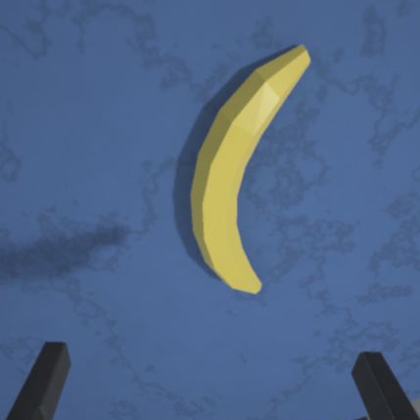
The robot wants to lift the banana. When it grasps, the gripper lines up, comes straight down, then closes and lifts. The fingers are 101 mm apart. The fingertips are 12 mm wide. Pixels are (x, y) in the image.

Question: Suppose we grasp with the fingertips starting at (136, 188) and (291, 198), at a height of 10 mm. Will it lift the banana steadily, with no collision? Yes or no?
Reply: Yes
